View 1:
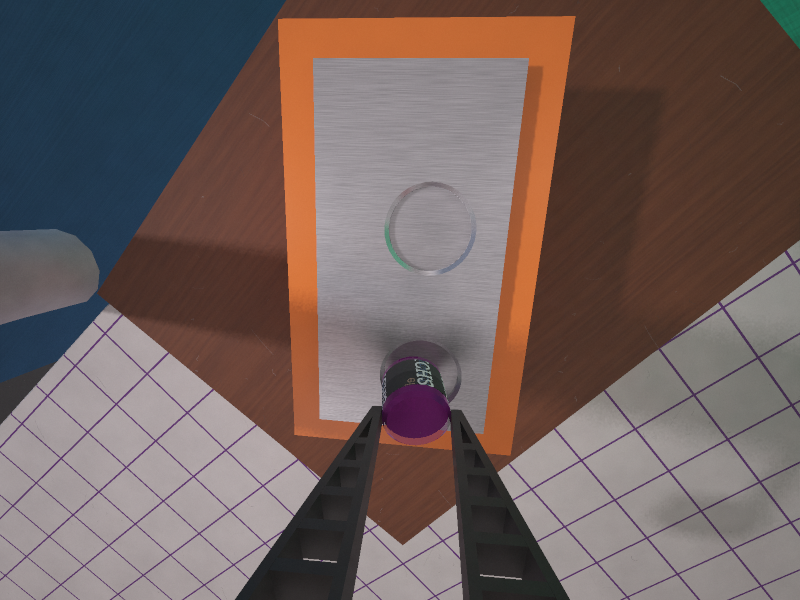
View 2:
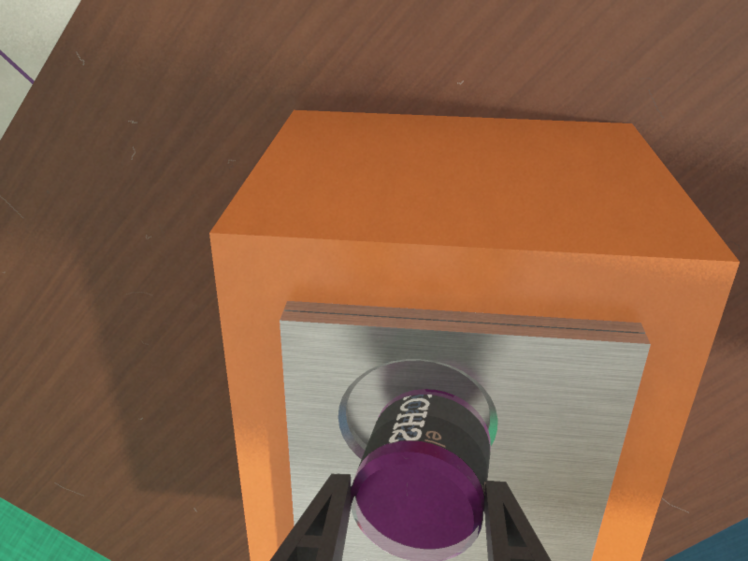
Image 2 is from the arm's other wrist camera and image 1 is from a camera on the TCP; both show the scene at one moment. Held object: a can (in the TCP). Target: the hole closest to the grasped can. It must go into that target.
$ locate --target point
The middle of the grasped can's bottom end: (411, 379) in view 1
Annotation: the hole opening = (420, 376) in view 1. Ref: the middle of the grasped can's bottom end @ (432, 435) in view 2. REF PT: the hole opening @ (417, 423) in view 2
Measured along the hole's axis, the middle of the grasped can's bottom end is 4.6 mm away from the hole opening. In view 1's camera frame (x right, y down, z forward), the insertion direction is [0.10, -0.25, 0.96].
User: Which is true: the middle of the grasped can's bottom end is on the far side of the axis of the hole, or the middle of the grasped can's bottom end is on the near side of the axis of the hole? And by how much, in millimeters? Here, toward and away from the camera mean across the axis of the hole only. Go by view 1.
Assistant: 0.0 mm

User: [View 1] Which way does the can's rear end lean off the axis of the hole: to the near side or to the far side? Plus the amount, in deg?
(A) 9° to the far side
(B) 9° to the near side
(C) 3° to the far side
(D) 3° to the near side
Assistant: A

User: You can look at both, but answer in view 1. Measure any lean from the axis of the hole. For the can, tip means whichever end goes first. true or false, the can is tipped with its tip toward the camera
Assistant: true

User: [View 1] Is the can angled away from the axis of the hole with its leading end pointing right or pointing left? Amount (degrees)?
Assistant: 7° left

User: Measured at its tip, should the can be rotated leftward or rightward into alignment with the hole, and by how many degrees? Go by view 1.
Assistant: Rightward, 7°

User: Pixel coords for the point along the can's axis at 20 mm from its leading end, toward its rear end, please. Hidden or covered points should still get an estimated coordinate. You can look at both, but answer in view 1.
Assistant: (414, 403)

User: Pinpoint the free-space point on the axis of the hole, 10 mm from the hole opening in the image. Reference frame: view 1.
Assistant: (419, 385)

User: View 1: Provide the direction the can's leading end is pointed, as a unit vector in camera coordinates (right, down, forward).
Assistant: [-0.03, -0.40, 0.92]

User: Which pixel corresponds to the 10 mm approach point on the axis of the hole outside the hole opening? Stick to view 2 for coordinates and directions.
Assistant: (415, 448)

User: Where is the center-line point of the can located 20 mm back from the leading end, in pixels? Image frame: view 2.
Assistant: (421, 480)

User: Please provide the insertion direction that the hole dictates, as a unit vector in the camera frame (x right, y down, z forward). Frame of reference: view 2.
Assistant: [0.10, -0.51, 0.86]

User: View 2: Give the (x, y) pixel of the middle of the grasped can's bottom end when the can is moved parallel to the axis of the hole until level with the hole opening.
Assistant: (433, 424)

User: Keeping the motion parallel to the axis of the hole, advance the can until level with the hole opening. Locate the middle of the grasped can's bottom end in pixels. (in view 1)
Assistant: (412, 376)

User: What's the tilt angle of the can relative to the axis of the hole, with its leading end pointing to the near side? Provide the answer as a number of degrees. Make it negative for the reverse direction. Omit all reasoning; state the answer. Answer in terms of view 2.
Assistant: -9

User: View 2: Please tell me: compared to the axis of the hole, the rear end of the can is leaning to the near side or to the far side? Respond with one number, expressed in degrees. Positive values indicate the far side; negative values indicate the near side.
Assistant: -9
